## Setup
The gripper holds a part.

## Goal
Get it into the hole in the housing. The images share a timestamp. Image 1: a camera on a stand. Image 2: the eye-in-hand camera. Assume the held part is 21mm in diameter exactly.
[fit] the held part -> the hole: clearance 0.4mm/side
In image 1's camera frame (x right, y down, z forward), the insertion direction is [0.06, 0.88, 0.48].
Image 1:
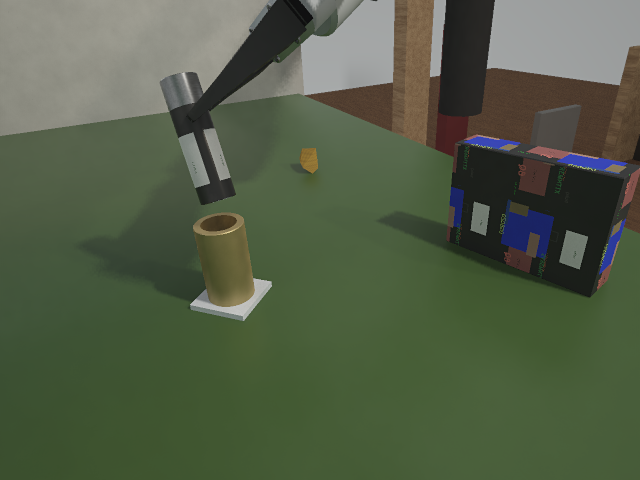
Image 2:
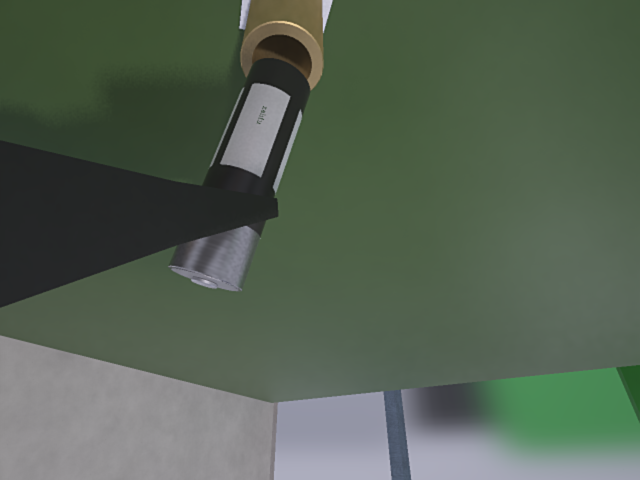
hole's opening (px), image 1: (218,223)
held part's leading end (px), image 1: (218,200)
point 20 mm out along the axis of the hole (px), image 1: (212,191)
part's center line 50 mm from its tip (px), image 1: (190,114)
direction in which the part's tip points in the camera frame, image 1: [0.28, 0.94, 0.18]
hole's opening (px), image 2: (282,64)
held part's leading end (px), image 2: (280,82)
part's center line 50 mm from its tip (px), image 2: (229,216)
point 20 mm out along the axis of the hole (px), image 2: (279,99)
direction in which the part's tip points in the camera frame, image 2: [0.27, -0.92, 0.29]
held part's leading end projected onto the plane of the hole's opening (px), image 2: (282,56)
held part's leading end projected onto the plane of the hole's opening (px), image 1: (223,223)
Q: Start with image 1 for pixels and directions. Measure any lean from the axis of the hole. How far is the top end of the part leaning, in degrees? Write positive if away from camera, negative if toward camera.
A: +20°
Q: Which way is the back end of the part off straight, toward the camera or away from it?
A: Away from the camera, by 20°.
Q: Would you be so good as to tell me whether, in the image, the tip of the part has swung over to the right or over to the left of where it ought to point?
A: It has swung 8° over to the right.
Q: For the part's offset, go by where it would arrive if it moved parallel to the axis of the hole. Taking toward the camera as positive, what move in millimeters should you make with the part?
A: -1.5 mm
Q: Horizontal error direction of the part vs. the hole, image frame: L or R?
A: R
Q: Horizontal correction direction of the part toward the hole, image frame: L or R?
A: L
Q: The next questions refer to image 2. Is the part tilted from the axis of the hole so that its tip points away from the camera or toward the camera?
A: toward
